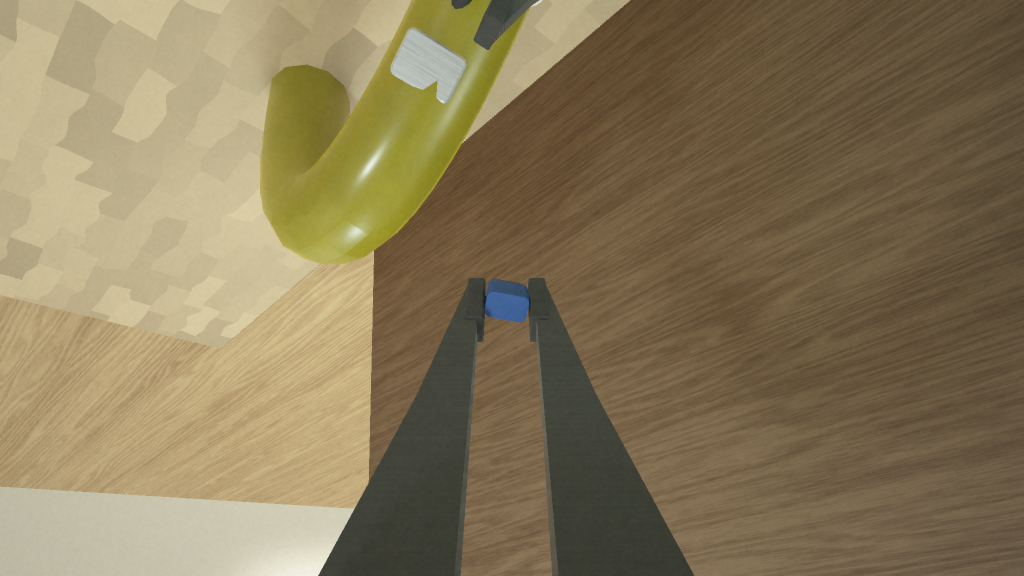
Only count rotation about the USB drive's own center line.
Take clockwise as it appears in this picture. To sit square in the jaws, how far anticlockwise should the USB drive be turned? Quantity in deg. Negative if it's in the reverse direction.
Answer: 11
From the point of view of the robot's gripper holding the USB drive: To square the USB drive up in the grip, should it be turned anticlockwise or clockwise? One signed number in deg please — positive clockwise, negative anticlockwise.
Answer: -11
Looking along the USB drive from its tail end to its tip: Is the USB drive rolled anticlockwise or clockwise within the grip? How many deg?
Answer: clockwise, 11°
